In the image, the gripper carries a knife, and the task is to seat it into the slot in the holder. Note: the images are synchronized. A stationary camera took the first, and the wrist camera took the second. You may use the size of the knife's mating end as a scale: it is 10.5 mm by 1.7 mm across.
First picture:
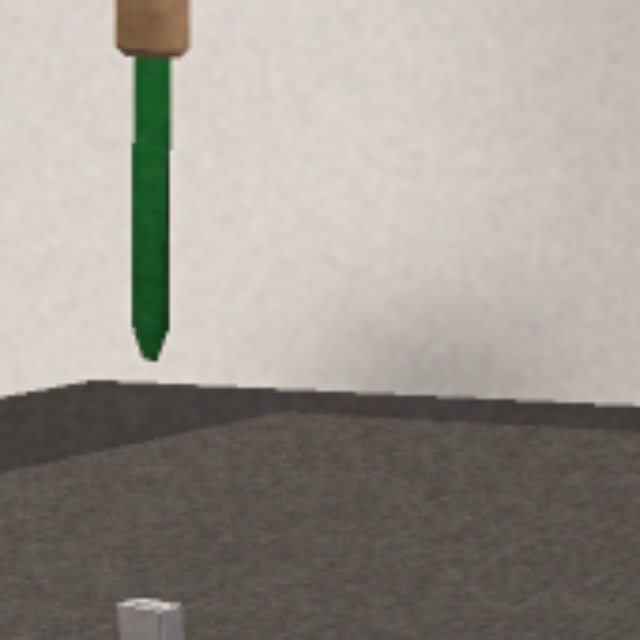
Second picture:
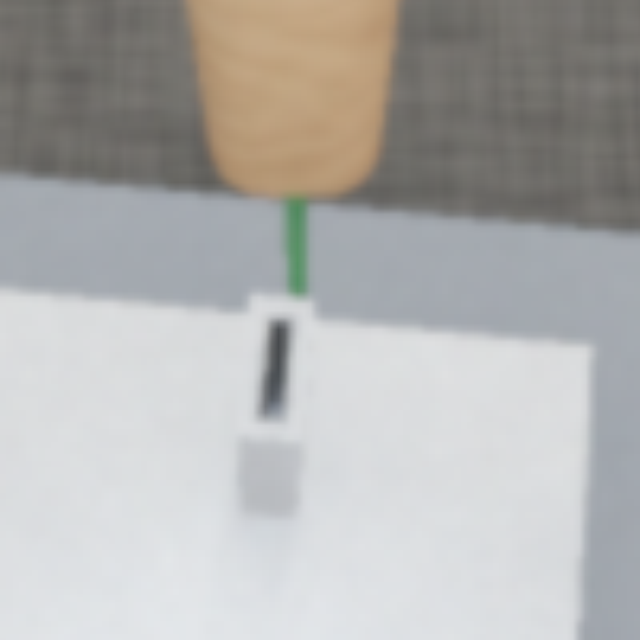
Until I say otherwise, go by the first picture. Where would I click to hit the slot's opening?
(149, 604)
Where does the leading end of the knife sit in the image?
(149, 360)
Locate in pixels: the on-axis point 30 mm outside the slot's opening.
(141, 486)
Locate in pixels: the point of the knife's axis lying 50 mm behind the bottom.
(151, 152)
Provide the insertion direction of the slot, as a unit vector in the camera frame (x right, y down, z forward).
[0.06, 0.98, 0.21]
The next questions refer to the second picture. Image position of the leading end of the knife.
(296, 253)
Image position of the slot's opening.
(276, 367)
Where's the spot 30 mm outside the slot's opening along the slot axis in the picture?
(277, 297)
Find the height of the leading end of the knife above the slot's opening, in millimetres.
61.2 mm
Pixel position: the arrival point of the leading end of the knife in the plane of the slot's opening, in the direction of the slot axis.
(290, 405)
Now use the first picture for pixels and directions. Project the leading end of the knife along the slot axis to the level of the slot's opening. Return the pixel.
(166, 604)
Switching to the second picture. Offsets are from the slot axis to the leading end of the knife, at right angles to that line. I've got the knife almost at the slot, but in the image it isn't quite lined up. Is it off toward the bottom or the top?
bottom
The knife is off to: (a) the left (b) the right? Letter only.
b
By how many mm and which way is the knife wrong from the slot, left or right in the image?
1.6 mm right
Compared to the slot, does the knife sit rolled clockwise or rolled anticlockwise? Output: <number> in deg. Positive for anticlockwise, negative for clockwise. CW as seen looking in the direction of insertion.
6
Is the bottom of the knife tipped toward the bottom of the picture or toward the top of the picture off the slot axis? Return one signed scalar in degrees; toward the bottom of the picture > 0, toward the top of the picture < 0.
-7
